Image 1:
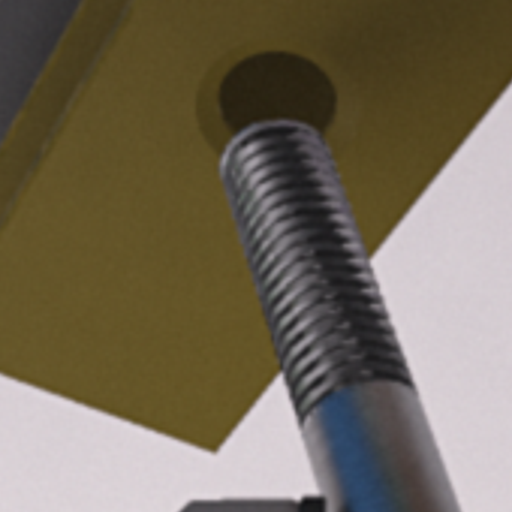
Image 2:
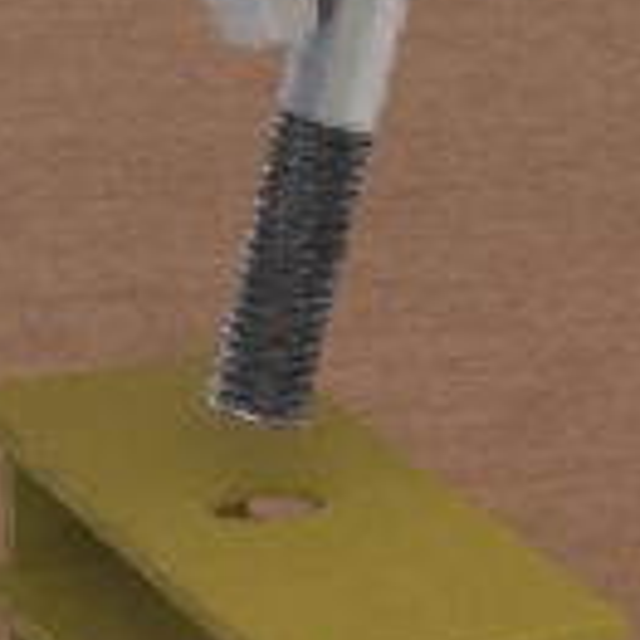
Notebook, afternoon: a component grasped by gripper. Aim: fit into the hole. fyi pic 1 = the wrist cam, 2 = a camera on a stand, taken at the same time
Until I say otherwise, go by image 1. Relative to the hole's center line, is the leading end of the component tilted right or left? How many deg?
12° left
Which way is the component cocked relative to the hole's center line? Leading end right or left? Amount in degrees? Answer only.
12° left
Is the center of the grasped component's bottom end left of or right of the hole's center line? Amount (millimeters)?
0.6 mm left
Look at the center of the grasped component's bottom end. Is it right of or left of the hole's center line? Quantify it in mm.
0.6 mm left
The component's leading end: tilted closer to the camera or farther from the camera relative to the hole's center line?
closer
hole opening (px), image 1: (278, 111)
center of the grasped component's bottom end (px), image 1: (273, 158)
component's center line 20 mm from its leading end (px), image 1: (331, 328)
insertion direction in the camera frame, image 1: [-0.15, -0.72, 0.68]
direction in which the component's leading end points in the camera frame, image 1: [-0.33, -0.80, 0.51]
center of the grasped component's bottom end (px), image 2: (255, 411)
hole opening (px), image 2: (265, 493)
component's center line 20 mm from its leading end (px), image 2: (304, 211)
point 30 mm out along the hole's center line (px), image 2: (258, 192)
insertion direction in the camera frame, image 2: [-0.03, 0.94, 0.34]
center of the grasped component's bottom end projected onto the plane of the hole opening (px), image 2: (257, 494)
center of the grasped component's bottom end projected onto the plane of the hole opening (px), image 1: (271, 106)
